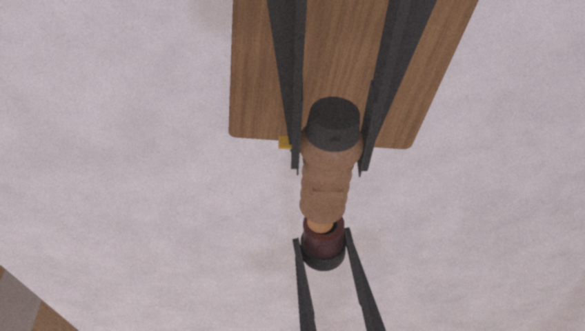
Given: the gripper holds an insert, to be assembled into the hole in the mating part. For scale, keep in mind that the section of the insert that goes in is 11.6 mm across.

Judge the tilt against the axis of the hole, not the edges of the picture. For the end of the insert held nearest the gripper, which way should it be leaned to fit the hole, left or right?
left

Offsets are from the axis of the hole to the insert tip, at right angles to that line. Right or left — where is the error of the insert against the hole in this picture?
Left

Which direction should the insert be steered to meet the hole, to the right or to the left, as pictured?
It should be steered to the right.

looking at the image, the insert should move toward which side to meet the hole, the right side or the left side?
the right side
